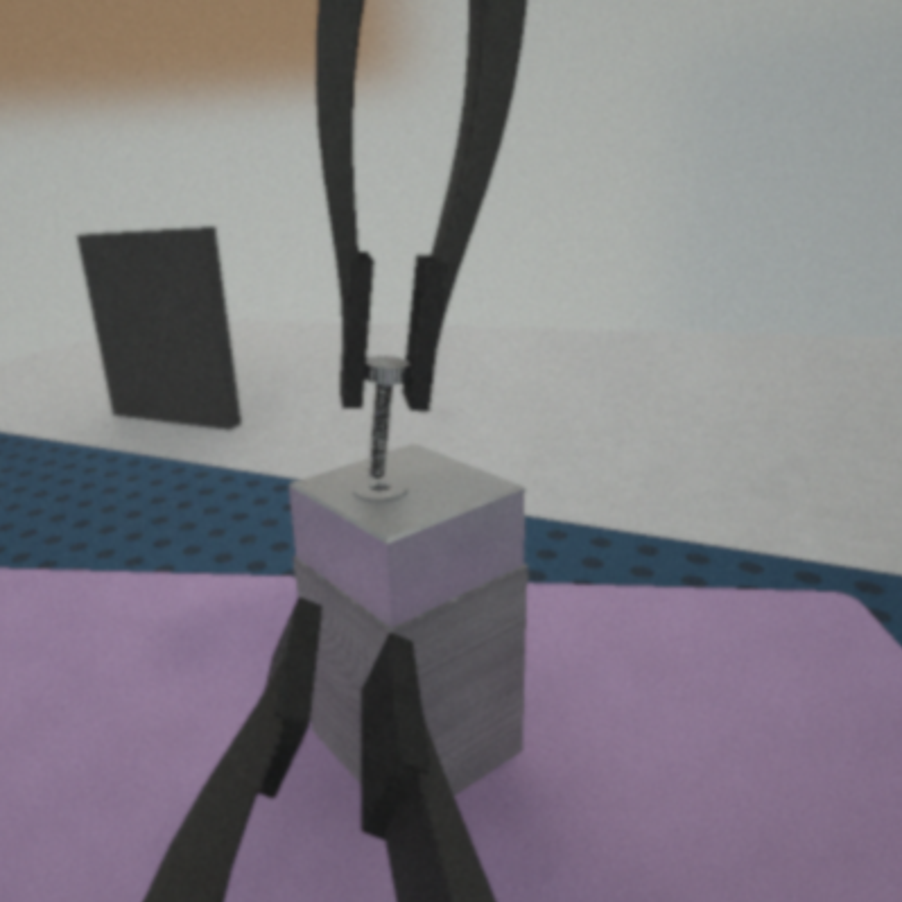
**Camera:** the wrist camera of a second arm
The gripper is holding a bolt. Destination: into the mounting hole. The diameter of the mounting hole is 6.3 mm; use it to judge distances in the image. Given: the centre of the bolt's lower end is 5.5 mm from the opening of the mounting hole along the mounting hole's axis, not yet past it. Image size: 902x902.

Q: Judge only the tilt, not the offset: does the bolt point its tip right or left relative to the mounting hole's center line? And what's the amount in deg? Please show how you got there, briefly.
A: Tip at (376, 475)
30 mm back along its center line: (384, 387)
If it were straight, that would be at (370, 386)
The difference has a component of 13.3 px right
At about 3.24 px/mm, that's 13.3 / 3.24 = 4.1 mm
Its rear end leans asin(4.1 / 30) = 8° that way, so its tip points left
Answer: Left, 8°

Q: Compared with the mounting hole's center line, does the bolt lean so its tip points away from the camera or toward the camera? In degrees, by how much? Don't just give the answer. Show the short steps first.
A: If it were straight, the bolt would be seen about 67° from end-on
It's seen about 65° from end-on
Its rear end leans 67 - 65 = 2° toward the camera, so its tip points away from the camera
Answer: Away, 2°

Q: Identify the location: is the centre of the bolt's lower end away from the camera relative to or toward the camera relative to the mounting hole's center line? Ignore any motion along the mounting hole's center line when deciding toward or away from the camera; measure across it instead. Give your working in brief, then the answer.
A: Tip at (376, 475), mounting hole at (380, 486)
Gap along the axis ≈ 5.5 mm
Pushed straight in, it lands at (376, 490)
Its miss has a component of 4.2 px toward the camera
Scale that way ≈ 1.25 px/mm
Offset = 4.2 / 1.25 = 3.4 mm
Answer: Toward
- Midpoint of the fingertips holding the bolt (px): (382, 401)
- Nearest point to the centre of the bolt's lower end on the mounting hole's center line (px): (379, 471)
